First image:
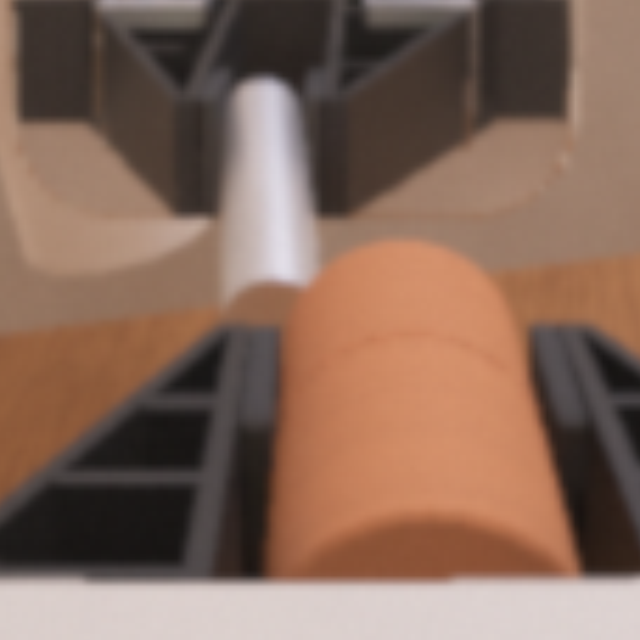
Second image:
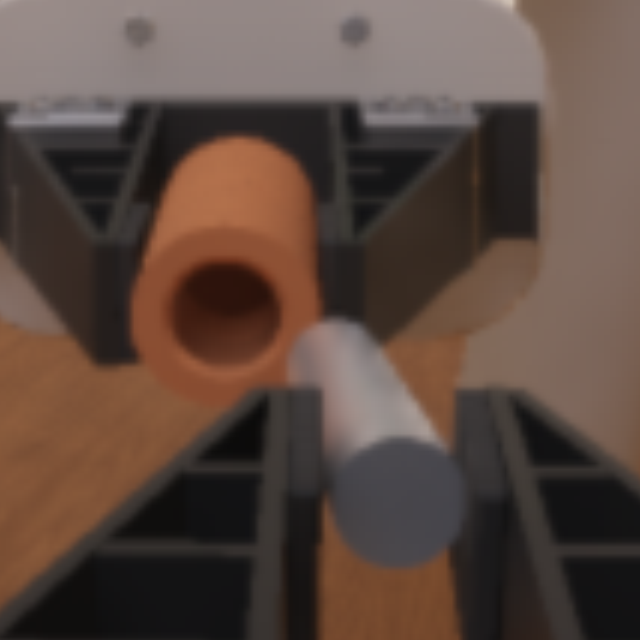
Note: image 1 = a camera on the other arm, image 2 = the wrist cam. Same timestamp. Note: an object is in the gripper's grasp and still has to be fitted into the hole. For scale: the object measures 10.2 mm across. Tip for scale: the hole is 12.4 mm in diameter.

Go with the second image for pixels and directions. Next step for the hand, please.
Tilt the object's rear end 3° to the left and 8° away from the viewer, pivoting on its tip. Shift the object 12.0 mm to the left and 1.6 mm toward the viewer. Then guide it straight in.
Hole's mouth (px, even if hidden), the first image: (399, 352)
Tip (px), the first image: (273, 325)
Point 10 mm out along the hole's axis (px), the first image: (396, 313)
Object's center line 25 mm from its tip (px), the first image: (267, 217)
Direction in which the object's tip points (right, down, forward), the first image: [0.07, 0.49, -0.87]
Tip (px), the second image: (335, 368)
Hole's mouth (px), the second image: (225, 318)
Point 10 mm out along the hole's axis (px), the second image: (221, 344)
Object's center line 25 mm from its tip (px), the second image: (358, 417)
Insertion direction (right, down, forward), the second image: [-0.02, -0.33, 0.94]
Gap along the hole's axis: 12.0 mm
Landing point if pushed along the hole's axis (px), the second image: (332, 334)
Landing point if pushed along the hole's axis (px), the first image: (268, 372)
